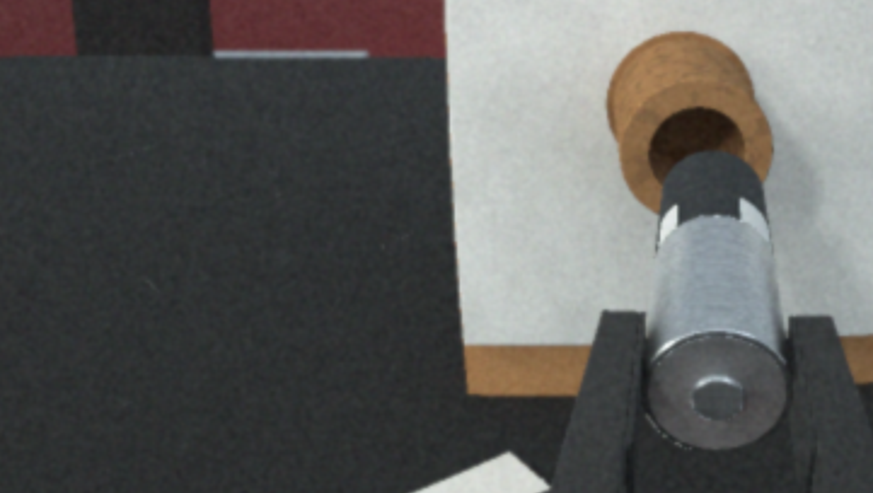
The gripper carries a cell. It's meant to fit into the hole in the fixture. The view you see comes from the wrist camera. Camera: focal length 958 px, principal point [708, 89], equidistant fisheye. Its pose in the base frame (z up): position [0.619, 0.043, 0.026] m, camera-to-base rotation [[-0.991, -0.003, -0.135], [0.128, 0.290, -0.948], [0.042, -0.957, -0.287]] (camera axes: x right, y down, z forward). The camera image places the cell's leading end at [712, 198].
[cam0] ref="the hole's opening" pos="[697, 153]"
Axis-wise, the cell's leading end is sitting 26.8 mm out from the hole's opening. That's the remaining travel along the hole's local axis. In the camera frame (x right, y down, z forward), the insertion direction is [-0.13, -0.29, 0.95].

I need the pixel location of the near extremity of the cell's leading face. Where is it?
[697, 152]
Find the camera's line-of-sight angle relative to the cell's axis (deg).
22.9°
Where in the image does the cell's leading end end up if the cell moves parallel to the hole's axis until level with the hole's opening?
[697, 152]
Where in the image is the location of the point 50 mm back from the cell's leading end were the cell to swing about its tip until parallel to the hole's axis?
[755, 324]
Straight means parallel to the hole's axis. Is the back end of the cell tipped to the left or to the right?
left
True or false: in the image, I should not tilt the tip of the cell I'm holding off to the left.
False
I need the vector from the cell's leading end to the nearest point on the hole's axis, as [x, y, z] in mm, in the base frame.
[0.0, 0.0, -0.2]
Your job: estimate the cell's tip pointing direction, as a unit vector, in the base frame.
[-0.12, -0.99, -0.01]
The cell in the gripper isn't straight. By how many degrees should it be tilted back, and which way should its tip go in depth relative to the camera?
2.7°, tip toward the camera
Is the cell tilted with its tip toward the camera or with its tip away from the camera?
It's tilted 2.7° with its tip away from the camera.
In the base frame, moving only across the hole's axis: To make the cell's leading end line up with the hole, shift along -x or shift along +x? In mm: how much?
0.0 mm
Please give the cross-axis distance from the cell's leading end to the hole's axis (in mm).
0.2 mm
